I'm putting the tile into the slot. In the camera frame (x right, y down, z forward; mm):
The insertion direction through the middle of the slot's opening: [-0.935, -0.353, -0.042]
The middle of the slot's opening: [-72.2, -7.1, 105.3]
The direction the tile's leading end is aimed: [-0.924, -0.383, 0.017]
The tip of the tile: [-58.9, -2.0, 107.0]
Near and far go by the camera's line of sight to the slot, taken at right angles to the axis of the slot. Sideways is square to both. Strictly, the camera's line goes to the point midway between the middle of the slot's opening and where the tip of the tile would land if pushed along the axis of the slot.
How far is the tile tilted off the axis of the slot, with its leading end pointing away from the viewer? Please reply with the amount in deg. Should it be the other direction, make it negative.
3.0
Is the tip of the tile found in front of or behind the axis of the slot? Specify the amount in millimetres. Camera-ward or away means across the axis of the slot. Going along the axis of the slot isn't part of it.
behind, 1.1 mm
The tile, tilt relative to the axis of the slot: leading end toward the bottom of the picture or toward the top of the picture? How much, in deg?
up, 2.4°
